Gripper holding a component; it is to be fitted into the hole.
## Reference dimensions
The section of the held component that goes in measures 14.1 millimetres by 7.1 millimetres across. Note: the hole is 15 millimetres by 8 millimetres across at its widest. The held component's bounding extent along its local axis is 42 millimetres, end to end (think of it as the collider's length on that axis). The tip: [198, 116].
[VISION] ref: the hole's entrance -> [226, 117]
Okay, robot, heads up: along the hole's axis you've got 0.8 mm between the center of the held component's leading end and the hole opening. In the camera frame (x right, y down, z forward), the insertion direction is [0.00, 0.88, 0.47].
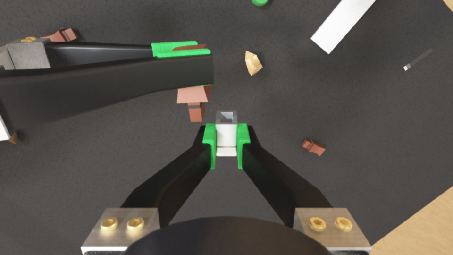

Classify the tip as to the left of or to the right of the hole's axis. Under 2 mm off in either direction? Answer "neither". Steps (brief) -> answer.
Tip at [198, 116], hole at [226, 117]
Gap along the axis ≈ 0.8 mm
Pushed straight in, it lands at [198, 117]
Its miss has a component of 27.9 px to the left
Scale that way ≈ 1.57 px/mm
Offset = 27.9 / 1.57 = 17.8 mm
Answer: Left
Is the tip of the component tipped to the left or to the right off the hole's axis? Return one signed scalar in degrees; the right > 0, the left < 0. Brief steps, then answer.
Tip at [198, 116]
30 mm back along its center line: [191, 70]
If it were straight, that would be at [195, 69]
The difference has a component of 4.5 px to the left
At about 1.74 px/mm, that's 4.5 / 1.74 = 2.6 mm
Its back end leans asin(2.6 / 30) = 5° that way, so its tip points to the right
Answer: 5
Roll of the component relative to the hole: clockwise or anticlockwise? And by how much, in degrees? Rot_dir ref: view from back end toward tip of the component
Clockwise, 4 degrees
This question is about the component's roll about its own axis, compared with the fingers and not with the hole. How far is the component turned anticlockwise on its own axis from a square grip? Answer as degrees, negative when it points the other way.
-24
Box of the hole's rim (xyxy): [219, 112, 233, 122]
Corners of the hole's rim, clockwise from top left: [220, 112], [232, 112], [233, 122], [219, 122]
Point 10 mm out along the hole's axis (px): [226, 102]
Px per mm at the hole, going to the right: 1.6
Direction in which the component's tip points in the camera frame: [0.08, 0.86, 0.51]
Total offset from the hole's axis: 17.8 mm
